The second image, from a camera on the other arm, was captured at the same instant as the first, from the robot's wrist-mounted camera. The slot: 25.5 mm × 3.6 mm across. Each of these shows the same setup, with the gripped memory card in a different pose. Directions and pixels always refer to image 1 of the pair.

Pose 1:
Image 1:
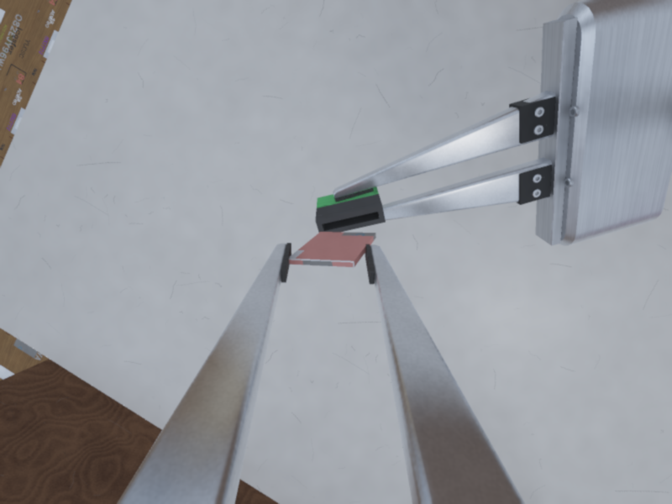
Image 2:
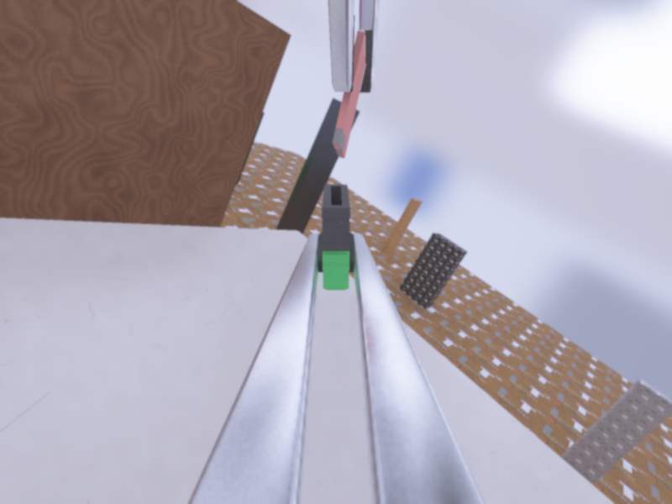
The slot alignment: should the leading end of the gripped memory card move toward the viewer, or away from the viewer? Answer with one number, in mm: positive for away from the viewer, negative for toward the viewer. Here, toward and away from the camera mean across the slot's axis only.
1
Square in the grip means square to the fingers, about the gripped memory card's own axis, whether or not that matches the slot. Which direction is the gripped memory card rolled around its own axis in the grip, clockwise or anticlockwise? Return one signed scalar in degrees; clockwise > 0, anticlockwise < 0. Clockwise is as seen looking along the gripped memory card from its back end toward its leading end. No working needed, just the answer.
-7
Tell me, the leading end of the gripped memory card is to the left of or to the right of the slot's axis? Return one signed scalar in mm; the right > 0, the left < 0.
-2
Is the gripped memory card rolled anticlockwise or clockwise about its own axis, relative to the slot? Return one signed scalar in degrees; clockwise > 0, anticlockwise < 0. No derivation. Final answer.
7

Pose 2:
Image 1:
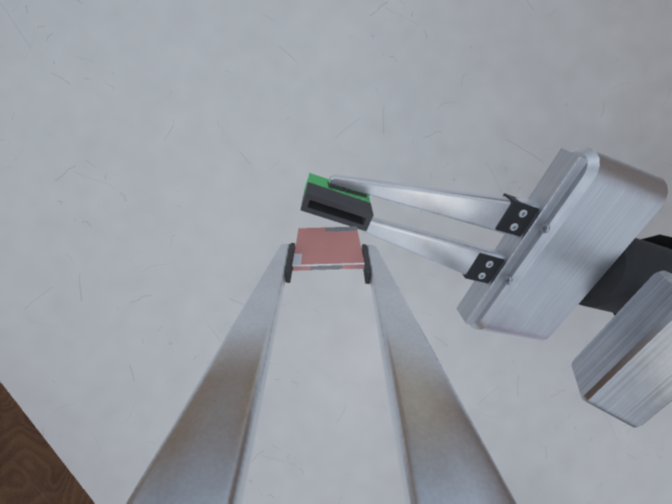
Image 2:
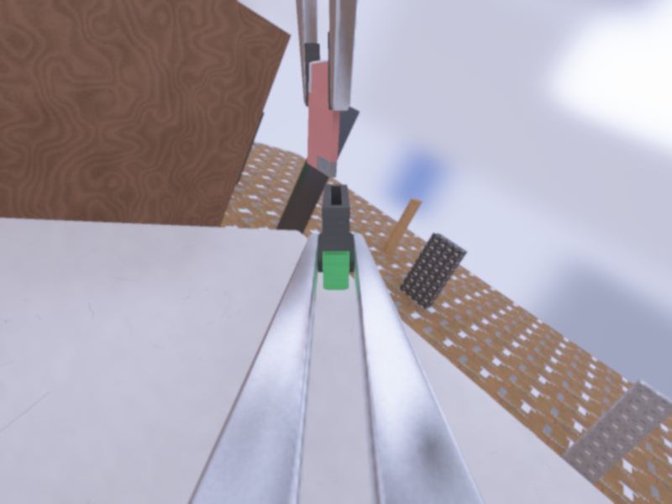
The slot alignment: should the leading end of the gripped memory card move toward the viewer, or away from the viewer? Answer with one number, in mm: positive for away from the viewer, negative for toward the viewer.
-4
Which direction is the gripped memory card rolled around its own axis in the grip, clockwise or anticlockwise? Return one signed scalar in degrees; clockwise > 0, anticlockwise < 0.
-3
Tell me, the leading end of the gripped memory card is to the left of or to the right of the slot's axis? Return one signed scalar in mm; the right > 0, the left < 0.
-4
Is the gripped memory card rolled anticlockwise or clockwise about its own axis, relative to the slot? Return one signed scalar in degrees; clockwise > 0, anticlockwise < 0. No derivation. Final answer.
-21

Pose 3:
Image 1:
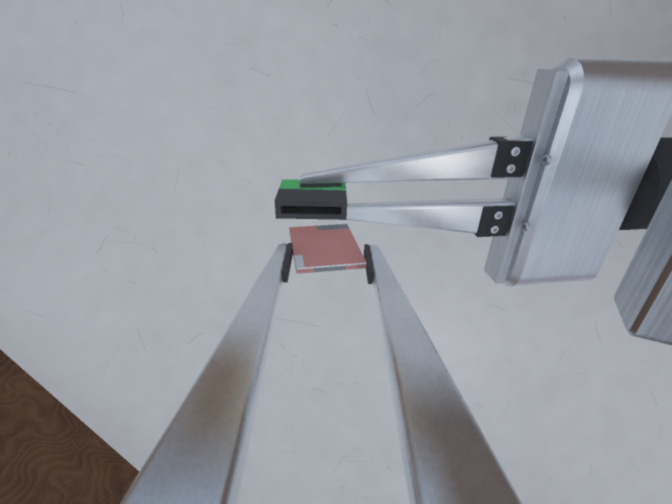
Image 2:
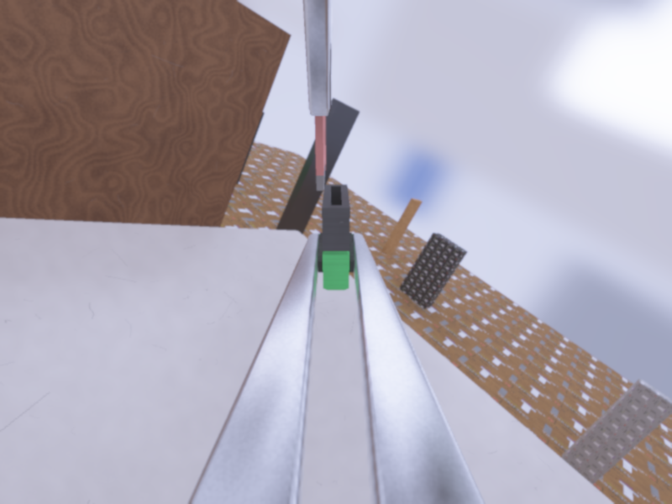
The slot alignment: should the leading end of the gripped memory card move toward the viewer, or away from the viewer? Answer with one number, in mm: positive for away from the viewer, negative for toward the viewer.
-4
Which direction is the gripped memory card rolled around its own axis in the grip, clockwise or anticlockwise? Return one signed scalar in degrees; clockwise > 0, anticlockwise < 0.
0
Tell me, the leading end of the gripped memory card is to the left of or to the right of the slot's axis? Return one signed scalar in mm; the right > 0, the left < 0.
4
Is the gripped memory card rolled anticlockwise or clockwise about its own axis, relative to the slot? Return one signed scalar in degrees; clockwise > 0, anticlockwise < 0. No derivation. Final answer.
0

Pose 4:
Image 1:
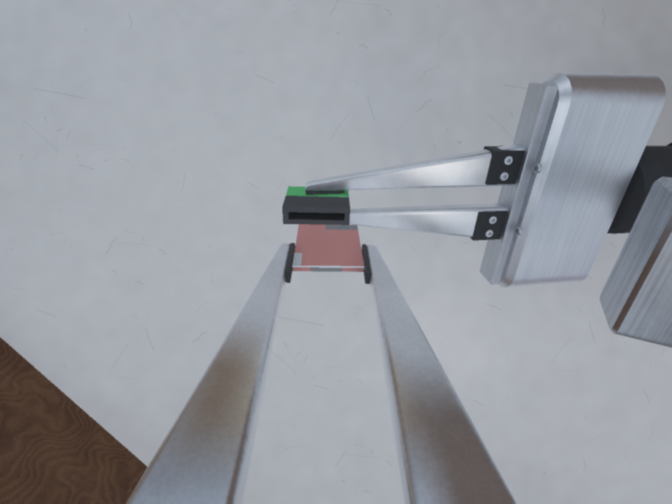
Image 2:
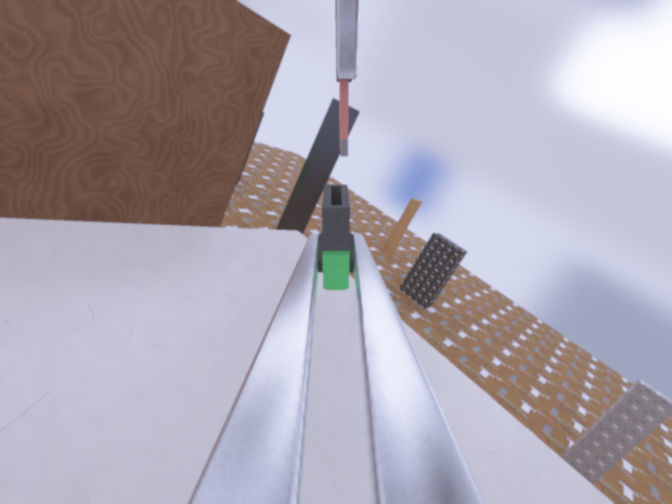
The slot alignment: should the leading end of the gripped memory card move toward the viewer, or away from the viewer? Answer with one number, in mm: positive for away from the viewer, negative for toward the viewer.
3
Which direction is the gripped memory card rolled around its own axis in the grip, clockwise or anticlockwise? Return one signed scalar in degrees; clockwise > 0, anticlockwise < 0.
0
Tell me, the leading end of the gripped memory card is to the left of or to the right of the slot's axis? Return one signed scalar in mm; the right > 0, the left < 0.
5
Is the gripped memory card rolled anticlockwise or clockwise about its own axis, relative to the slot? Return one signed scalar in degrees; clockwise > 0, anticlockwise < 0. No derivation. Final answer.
0

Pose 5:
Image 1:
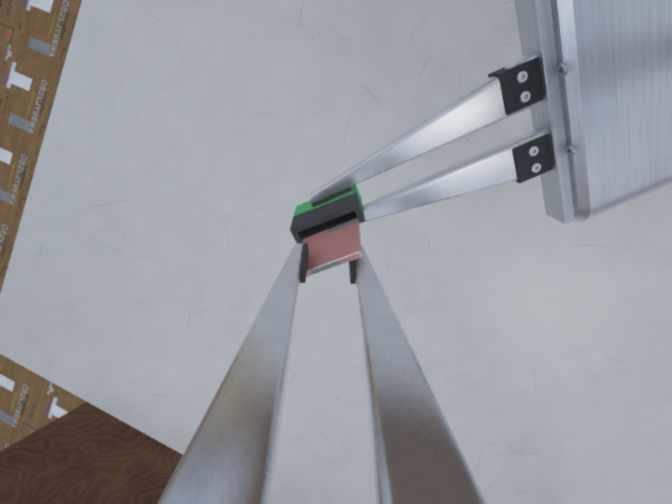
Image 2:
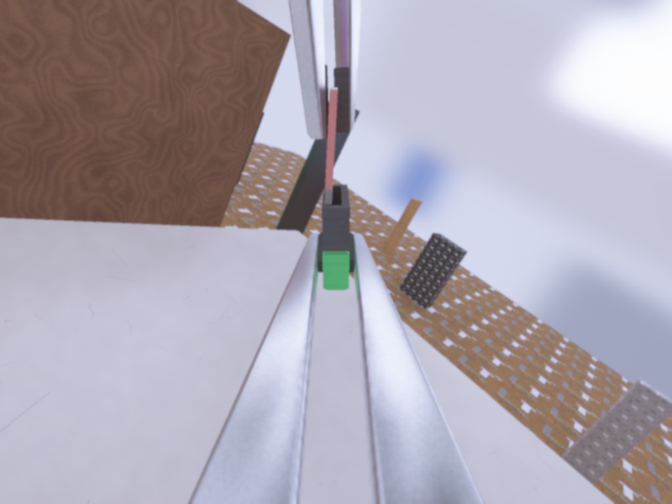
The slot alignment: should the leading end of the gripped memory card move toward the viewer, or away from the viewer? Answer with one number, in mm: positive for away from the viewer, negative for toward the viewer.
-2
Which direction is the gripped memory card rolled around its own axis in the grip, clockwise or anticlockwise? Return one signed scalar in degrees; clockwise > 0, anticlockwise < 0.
-25
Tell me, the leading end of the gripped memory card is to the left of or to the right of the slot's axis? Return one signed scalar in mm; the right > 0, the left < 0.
2
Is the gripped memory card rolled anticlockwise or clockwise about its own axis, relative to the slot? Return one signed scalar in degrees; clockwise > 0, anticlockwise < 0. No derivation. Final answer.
-1
